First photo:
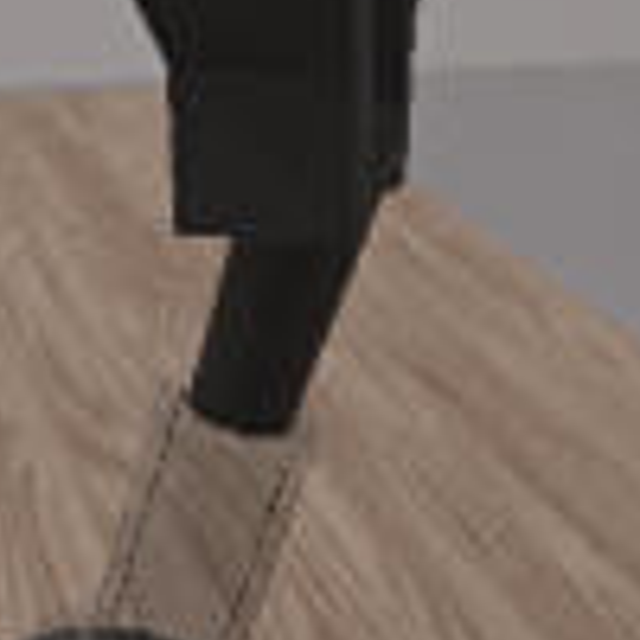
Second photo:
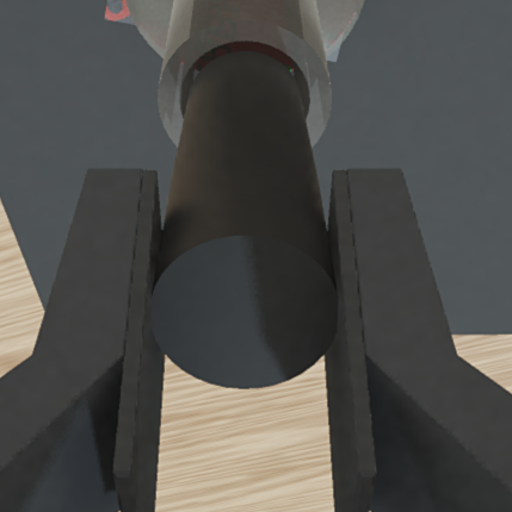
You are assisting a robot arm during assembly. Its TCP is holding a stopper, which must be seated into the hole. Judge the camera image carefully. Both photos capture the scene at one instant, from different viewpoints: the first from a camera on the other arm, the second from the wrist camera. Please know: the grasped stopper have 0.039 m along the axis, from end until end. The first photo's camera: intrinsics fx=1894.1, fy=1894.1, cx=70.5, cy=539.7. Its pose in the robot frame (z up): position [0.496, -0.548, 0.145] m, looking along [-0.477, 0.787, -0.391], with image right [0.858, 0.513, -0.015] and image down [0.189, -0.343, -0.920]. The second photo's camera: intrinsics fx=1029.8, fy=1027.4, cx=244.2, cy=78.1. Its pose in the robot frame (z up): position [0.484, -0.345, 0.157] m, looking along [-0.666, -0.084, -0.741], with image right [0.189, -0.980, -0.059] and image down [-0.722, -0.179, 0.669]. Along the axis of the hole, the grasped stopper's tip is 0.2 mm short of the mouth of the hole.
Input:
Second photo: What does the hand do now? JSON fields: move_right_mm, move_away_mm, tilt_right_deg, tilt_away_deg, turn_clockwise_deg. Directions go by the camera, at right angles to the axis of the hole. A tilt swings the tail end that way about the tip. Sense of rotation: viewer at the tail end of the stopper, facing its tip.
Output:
{"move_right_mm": 0.0, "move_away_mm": -0.1, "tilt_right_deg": 0, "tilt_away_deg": 0, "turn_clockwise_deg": 0}
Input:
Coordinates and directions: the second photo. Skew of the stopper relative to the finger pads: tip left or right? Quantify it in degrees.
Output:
0°
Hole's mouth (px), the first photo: (240, 411)
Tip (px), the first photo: (240, 410)
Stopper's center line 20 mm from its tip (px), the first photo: (290, 259)
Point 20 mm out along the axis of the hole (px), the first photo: (291, 260)
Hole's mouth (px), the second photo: (244, 100)
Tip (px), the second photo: (244, 102)
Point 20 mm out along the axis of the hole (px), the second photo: (244, 191)
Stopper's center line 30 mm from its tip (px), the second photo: (244, 253)
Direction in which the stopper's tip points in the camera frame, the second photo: [0.00, -0.42, 0.91]
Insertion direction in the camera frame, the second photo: [0.00, -0.42, 0.91]
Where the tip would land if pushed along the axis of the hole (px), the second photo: (244, 102)
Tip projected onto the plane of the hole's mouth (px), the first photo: (239, 411)
